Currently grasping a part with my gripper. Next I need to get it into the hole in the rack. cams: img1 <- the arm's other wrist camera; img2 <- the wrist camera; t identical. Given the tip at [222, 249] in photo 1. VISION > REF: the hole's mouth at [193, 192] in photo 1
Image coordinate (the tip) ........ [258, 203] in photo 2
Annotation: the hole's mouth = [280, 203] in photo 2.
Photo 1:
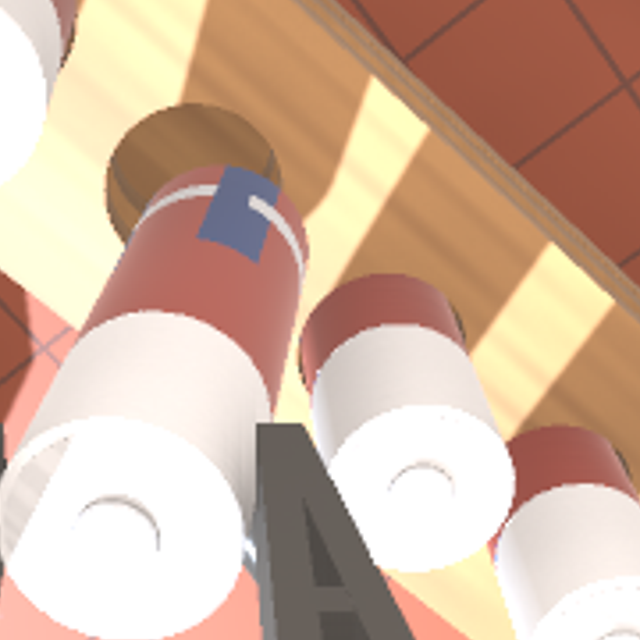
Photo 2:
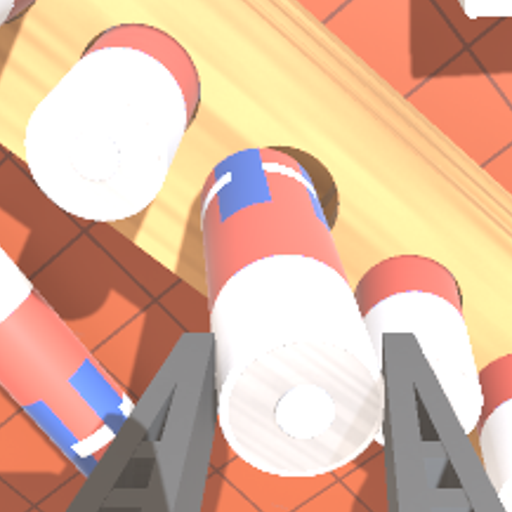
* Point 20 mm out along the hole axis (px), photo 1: [194, 247]
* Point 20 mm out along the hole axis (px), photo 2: [275, 244]
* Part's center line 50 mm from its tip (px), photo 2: [287, 333]
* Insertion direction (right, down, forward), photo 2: [0.00, -0.52, 0.86]
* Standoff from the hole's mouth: 10.4 mm
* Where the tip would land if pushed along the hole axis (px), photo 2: [261, 184]
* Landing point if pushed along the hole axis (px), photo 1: [220, 221]

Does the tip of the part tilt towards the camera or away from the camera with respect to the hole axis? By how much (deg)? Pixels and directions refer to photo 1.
Away, 1°

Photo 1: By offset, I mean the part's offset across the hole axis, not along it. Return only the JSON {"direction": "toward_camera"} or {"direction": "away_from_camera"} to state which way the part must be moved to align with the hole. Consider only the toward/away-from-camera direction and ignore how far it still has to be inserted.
{"direction": "toward_camera"}

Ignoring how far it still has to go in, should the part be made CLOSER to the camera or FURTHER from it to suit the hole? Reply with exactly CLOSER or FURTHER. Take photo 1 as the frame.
CLOSER

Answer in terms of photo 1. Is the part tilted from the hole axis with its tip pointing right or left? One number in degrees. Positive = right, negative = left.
8
